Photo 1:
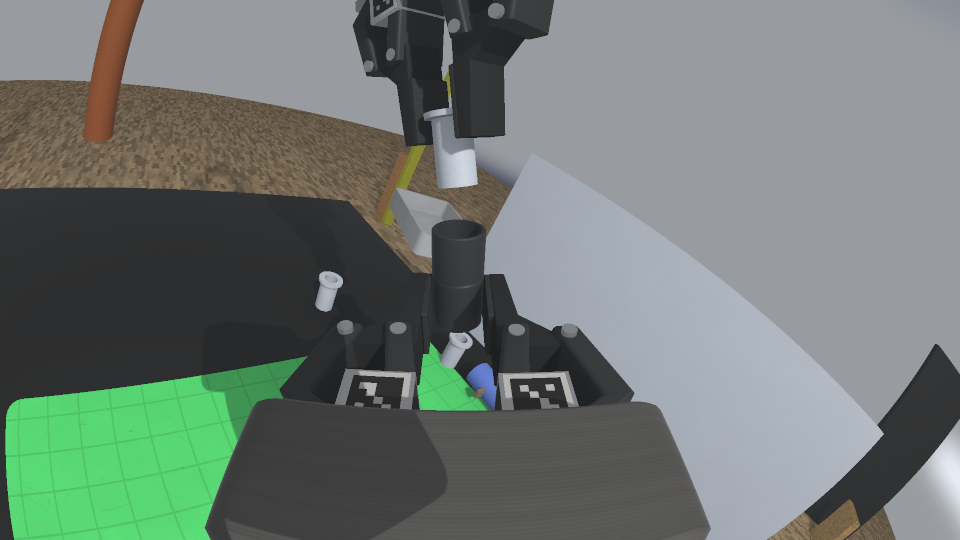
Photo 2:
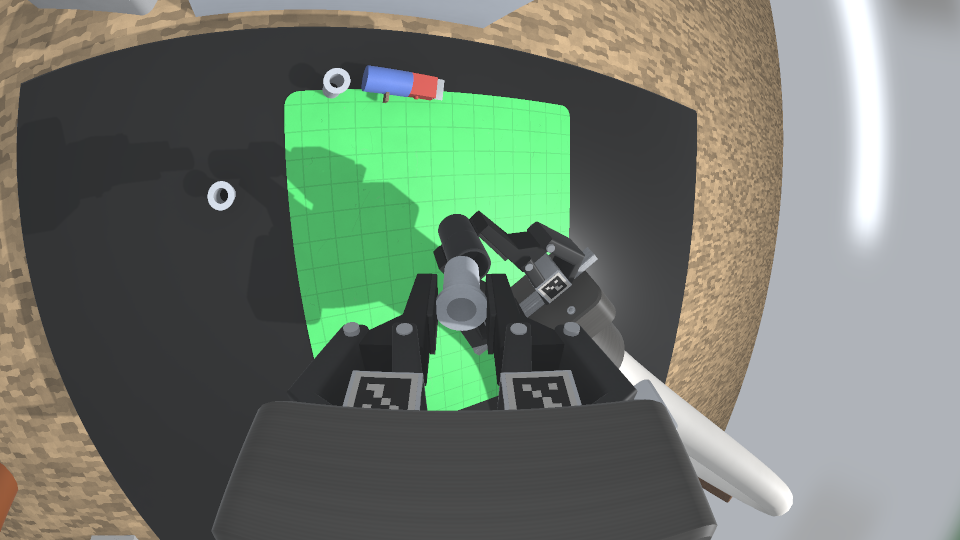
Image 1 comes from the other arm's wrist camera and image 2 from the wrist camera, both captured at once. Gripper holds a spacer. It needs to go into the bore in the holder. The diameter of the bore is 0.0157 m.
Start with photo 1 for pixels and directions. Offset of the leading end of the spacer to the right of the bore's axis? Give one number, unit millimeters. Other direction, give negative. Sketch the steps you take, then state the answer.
Tip at [457, 185], bore at [458, 228]
Gap along the axis ≈ 12.0 mm
Pushed straight in, it lands at [457, 218]
Its miss has a component of 2.0 px to the left
Scale that way ≈ 2.93 px/mm
Offset = 2.0 / 2.93 = 0.7 mm
Answer: -0.7
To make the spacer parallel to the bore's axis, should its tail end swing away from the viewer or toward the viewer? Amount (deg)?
Toward, 11 degrees
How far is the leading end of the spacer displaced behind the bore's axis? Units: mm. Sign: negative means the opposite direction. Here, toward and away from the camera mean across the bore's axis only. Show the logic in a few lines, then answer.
Photo 1: tip at [457, 185], bore at [458, 228]
Photo 2: tip at [461, 271], bore at [471, 266]
Let g be the gap along the axis, d the offset away from photo 1's camera, and s the offset to the right in photo 1
s ≈ -0.7 mm
In photo 1 it looks 14.7 mm out along the axis: 0.93 g + 0.37 d = 14.7
In photo 2 it looks 0.0 mm out along the axis: 0.59 g - 0.75 d - 0.3 s = 0.0
Solving: g = 12.0 mm, d = 9.7 mm
Answer: 9.7
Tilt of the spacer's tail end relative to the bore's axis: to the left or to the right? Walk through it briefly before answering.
Tip at [457, 185]
20 mm back along its center line: [452, 127]
If it were straight, that would be at [459, 127]
The difference has a component of 7.2 px to the left
At about 3.02 px/mm, that's 7.2 / 3.02 = 2.4 mm
Its tail end leans asin(2.4 / 20) = 7° that way, so its tip points to the right
Answer: Left
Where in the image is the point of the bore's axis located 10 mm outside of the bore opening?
[459, 199]
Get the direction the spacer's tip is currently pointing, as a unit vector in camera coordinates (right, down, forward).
[0.09, 0.95, 0.31]
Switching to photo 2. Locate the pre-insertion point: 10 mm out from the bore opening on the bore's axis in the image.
[476, 279]
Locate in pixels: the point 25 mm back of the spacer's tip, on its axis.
[461, 308]
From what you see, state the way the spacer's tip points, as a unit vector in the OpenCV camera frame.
[-0.04, -0.51, 0.86]
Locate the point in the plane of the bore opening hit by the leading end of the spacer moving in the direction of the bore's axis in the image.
[455, 255]
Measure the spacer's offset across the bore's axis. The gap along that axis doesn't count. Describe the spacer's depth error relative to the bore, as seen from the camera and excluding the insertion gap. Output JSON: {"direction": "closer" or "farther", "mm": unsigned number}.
{"direction": "closer", "mm": 8.6}
